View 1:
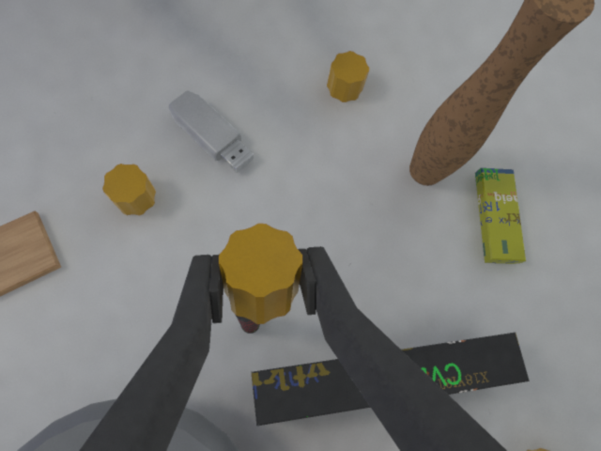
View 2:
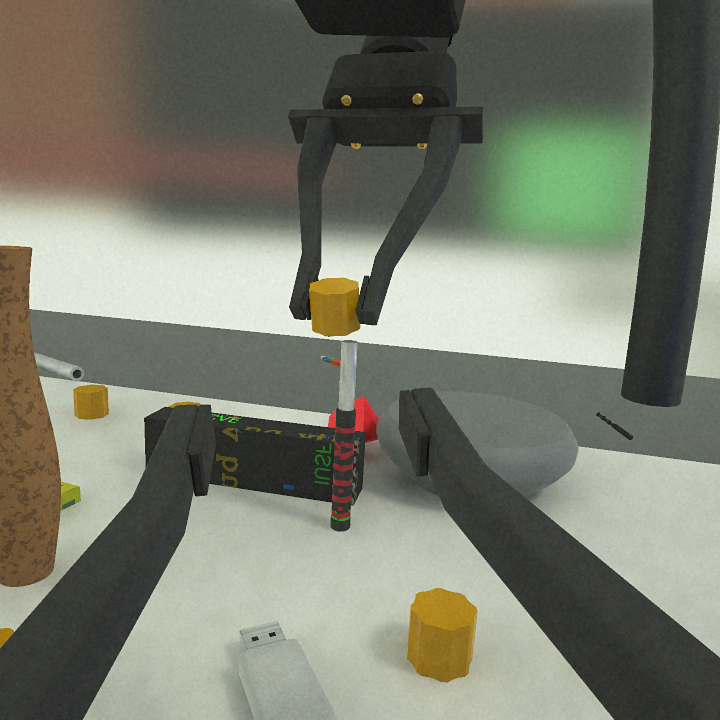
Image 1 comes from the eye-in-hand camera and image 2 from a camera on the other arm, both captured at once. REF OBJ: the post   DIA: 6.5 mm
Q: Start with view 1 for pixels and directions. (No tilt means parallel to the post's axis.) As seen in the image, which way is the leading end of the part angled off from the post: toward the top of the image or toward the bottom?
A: bottom

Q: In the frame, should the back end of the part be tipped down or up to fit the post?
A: down

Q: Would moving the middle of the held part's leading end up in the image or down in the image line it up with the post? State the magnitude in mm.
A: 0 mm
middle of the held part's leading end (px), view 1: (261, 289)
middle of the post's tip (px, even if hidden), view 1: (240, 293)
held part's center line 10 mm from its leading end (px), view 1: (261, 272)
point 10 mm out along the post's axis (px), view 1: (238, 287)
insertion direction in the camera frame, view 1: [-0.07, 0.31, 0.95]
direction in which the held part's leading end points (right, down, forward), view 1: [-0.06, 0.54, 0.84]
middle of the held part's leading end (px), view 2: (336, 327)
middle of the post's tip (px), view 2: (349, 341)
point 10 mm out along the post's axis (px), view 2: (350, 316)
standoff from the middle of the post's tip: 5 mm
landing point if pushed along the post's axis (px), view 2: (335, 340)
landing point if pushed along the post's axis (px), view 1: (261, 292)
